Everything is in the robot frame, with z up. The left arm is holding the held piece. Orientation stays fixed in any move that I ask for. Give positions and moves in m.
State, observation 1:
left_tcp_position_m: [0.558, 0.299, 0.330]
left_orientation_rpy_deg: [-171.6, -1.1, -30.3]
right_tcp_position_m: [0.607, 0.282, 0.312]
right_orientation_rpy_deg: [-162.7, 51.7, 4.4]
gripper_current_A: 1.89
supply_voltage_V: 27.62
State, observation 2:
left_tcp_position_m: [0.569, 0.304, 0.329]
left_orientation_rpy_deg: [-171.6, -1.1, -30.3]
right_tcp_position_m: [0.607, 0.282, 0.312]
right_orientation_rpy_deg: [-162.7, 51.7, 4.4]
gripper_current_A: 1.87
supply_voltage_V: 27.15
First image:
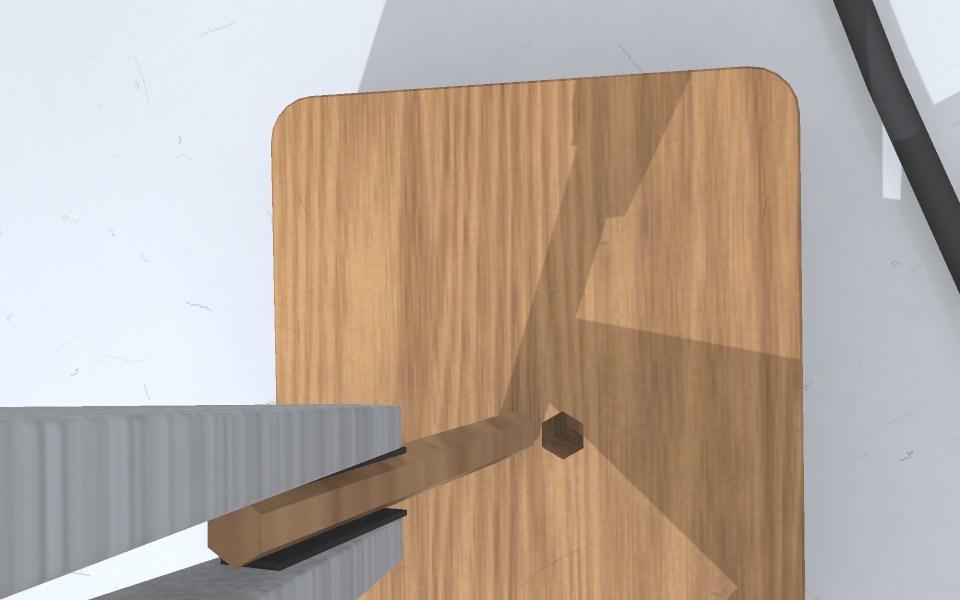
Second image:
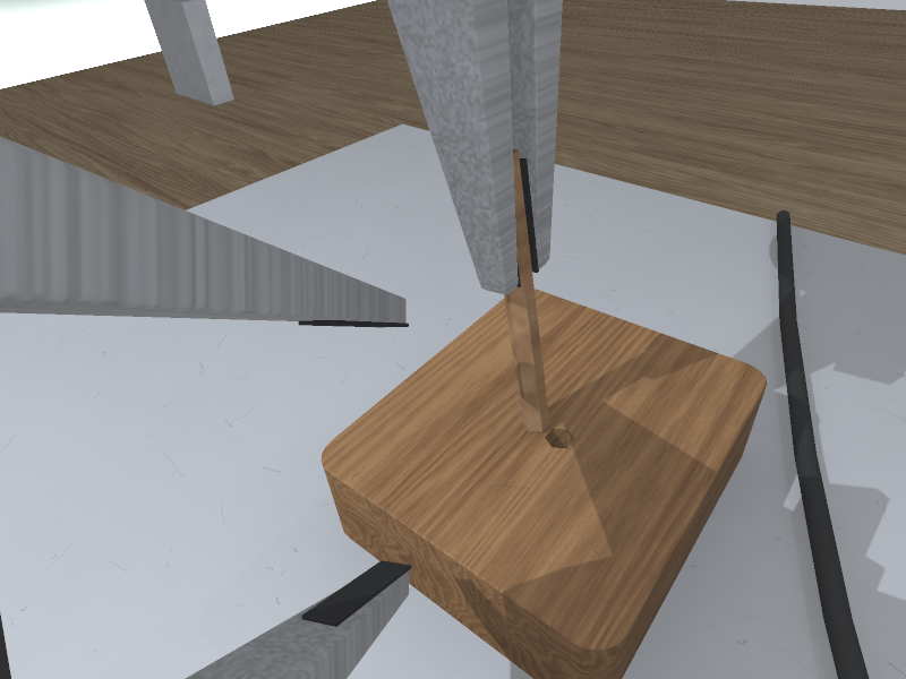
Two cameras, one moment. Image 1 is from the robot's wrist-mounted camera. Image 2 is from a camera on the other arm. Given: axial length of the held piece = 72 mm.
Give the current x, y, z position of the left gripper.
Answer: [0.569, 0.304, 0.329]

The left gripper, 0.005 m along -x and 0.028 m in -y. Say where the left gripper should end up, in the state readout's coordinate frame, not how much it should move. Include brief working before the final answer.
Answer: Now at [0.569, 0.304, 0.329]
Move by [-0.005, -0.028, 0.000]
x: 0.569 - 0.005 = 0.564
y: 0.304 - 0.028 = 0.276
z: 0.329 + 0.000 = 0.329
Final answer: [0.564, 0.276, 0.329]
